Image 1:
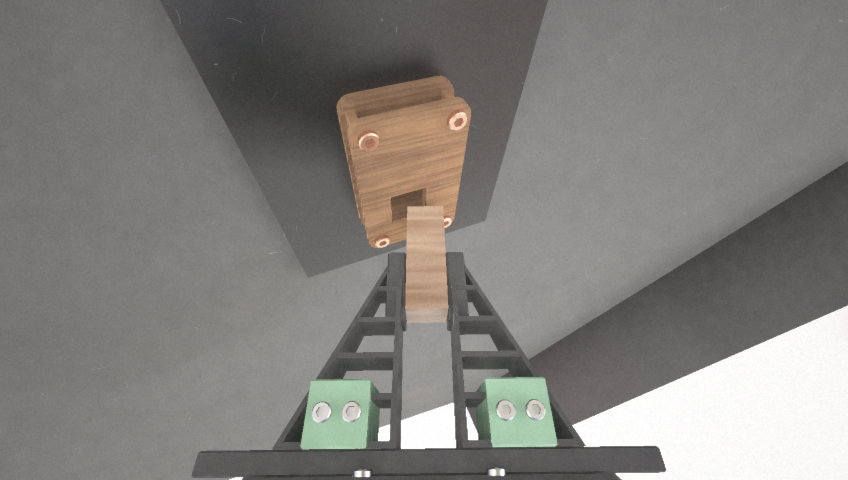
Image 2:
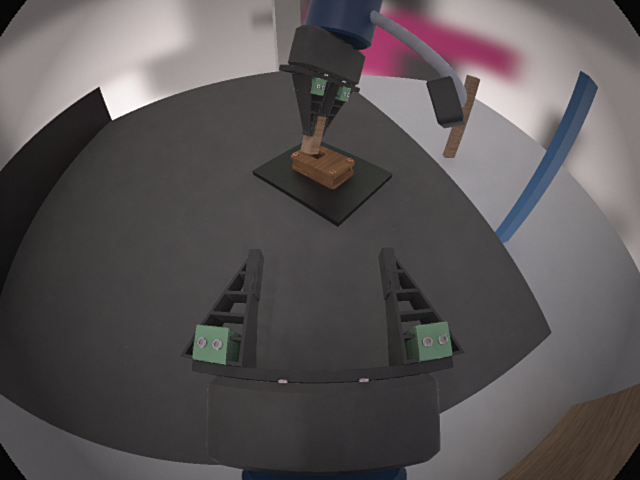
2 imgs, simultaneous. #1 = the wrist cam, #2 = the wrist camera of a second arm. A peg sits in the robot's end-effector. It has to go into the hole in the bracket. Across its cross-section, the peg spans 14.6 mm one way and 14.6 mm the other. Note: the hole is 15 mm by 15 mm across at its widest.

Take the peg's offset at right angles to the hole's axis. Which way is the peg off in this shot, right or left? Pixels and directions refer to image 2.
It's off to the left.
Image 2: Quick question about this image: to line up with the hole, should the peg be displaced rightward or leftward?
It should be displaced rightward.
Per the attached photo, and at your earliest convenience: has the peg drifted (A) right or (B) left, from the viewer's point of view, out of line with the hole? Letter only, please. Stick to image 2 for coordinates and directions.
B
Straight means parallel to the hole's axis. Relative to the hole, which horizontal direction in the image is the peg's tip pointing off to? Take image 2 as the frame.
Left
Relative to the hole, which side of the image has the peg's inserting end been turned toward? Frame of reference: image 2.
Left
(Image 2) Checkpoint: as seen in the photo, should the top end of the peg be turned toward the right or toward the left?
left
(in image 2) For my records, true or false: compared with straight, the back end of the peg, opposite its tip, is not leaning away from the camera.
False
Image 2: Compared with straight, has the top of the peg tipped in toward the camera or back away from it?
It has tipped 17.5 degrees back away from the camera.
